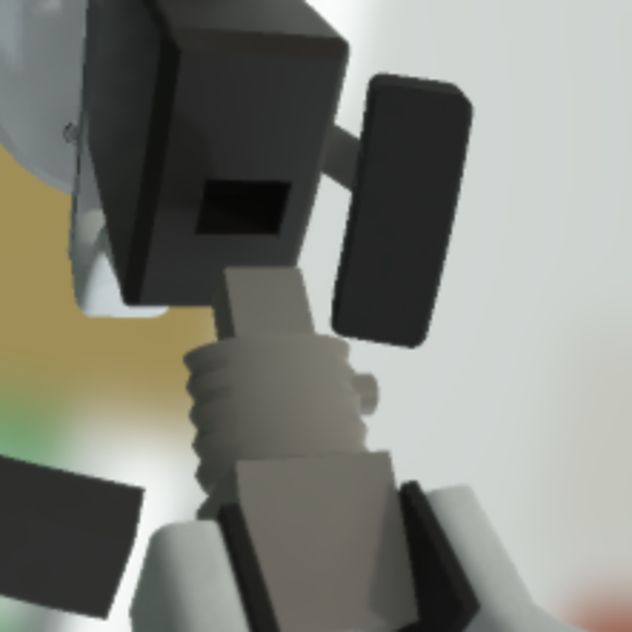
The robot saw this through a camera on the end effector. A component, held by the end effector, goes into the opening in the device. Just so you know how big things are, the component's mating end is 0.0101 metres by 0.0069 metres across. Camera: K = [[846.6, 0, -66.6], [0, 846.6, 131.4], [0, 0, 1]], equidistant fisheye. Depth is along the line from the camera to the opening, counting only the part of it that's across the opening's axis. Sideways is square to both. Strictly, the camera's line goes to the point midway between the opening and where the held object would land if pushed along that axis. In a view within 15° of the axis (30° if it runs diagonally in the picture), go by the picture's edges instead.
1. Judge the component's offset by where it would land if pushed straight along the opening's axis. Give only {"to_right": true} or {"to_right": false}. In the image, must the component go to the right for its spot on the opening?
{"to_right": true}

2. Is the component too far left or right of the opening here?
left

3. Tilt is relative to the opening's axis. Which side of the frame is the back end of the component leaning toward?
Left

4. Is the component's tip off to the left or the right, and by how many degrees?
The right, 10°

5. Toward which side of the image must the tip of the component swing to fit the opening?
Left

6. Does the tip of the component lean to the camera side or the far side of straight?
It leans to the camera side, by 17°.

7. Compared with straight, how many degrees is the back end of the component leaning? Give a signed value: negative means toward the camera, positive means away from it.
+17°

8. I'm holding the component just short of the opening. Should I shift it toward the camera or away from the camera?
I should shift it toward the camera.

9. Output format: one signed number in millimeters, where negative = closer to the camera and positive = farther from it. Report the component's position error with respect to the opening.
5.8

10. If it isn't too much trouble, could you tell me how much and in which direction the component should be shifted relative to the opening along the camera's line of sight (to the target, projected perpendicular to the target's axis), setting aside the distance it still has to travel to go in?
5.8 mm toward the camera
